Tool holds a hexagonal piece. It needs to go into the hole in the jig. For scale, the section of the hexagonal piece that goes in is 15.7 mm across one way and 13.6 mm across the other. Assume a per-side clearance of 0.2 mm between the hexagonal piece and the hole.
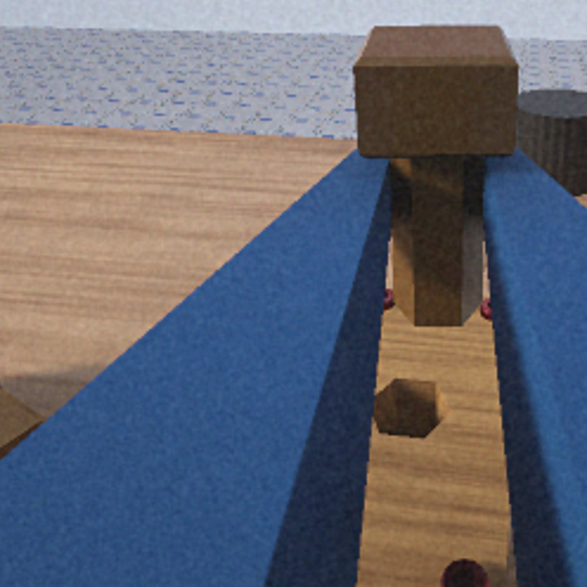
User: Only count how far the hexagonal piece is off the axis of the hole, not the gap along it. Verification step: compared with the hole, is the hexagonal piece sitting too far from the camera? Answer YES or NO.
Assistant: YES
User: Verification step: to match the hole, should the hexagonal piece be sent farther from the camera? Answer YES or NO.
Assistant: NO
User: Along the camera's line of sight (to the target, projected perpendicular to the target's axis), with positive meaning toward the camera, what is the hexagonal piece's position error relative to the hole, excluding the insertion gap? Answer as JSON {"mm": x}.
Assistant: {"mm": -2.5}
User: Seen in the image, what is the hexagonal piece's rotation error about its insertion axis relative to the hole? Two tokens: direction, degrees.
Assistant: anticlockwise 8
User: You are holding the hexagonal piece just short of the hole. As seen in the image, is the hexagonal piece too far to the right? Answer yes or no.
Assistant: Yes
